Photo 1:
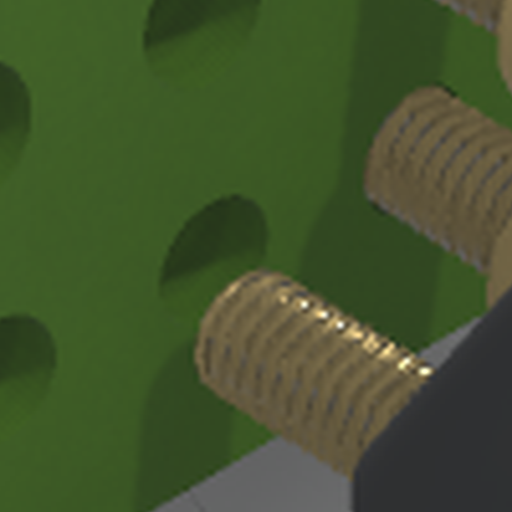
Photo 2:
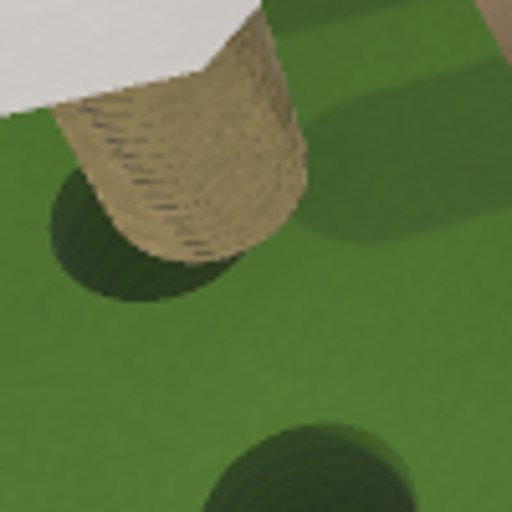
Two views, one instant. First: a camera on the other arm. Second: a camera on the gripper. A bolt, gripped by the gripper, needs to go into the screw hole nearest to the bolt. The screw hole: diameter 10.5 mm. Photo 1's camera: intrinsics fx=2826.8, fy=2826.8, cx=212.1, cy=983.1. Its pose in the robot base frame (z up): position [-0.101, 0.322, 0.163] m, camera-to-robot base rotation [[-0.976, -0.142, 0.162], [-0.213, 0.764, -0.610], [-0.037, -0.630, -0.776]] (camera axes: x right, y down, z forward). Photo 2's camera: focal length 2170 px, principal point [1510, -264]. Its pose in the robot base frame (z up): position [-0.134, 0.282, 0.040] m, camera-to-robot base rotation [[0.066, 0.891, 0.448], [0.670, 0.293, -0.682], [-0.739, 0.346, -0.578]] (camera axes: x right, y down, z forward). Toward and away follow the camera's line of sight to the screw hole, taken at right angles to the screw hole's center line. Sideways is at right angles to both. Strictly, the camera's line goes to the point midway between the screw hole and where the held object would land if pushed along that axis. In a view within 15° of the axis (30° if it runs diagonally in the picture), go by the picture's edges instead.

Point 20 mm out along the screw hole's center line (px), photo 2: [108, 66]
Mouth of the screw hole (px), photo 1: [214, 262]
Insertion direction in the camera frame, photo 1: [-0.65, -0.58, 0.50]
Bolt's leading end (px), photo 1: [241, 329]

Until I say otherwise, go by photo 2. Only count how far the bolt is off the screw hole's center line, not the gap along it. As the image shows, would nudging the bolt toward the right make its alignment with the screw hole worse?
Yes

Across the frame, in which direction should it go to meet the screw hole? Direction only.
left
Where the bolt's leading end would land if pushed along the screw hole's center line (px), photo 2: [220, 211]
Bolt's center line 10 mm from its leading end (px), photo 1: [334, 388]
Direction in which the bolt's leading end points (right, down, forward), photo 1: [-0.66, -0.54, 0.52]
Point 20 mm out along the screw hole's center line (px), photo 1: [399, 390]
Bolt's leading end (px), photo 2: [211, 181]
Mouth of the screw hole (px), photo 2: [159, 211]
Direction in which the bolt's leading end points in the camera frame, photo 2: [-0.31, 0.53, 0.79]
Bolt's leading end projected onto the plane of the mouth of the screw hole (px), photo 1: [200, 300]

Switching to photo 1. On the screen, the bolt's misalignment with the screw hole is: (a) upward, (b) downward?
(b) downward
